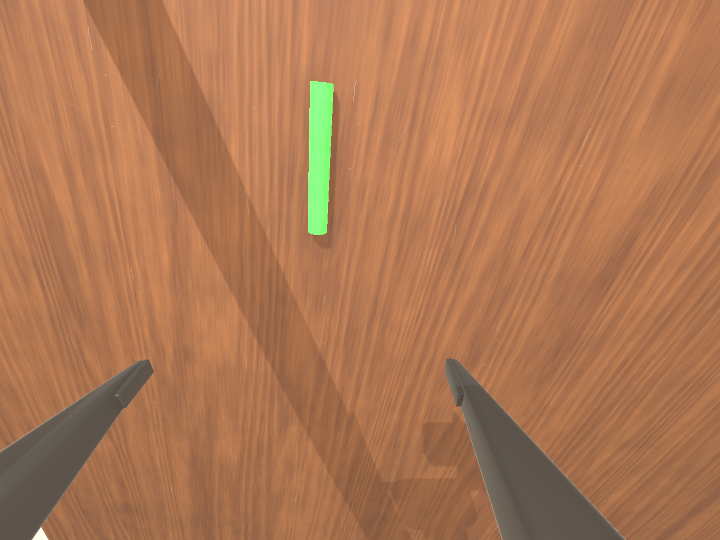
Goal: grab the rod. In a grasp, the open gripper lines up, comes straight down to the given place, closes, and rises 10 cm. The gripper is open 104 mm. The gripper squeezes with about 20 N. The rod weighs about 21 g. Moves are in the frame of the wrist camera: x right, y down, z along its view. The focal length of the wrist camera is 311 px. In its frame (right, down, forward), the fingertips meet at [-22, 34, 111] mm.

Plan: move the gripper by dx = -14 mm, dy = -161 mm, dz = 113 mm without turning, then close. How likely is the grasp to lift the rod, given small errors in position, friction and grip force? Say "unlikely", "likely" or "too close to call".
likely

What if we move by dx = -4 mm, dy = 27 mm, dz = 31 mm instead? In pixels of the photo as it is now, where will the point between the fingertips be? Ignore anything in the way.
[303, 402]

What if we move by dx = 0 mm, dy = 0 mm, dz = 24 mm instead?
[309, 347]
